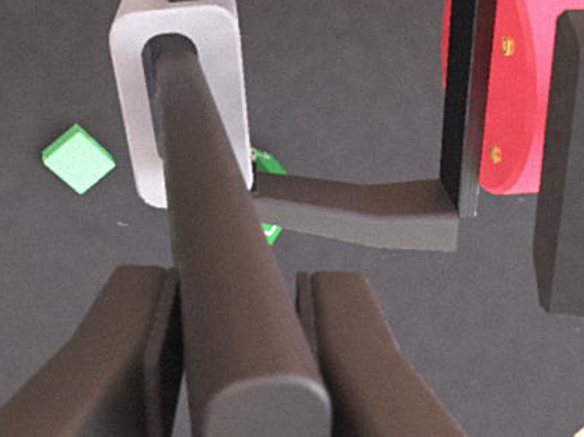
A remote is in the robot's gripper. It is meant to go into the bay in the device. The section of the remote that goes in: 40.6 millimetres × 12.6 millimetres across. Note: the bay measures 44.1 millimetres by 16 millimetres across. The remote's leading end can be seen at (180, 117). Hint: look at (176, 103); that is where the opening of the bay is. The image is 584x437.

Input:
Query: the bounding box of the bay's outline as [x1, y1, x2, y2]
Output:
[141, 32, 209, 167]

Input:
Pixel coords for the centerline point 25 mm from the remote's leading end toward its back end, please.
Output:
(187, 150)

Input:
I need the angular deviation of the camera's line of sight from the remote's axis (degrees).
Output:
20

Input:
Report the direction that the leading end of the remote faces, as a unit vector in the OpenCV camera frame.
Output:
[-0.14, -0.32, 0.94]

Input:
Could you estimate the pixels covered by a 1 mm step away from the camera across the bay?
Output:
3.0

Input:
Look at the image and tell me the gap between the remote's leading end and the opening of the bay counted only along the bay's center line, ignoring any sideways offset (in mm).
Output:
3.3

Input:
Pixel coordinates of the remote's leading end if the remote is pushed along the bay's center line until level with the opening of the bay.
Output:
(181, 112)

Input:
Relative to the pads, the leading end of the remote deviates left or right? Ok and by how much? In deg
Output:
12° left

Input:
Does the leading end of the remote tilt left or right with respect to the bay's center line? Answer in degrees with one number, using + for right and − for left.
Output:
-5

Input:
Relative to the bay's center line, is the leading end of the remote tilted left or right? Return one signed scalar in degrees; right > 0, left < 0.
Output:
-5

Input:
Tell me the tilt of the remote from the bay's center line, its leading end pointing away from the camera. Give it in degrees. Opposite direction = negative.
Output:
9

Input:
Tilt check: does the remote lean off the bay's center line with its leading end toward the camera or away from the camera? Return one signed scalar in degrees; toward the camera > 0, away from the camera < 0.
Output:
-9

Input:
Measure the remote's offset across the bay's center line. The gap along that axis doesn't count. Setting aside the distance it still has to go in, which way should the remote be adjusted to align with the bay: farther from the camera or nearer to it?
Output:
Nearer

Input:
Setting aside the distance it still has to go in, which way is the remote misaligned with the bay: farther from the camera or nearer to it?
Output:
Farther

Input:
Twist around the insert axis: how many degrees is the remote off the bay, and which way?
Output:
4°, clockwise

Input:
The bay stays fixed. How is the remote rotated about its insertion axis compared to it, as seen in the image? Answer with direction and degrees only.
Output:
clockwise 4 degrees
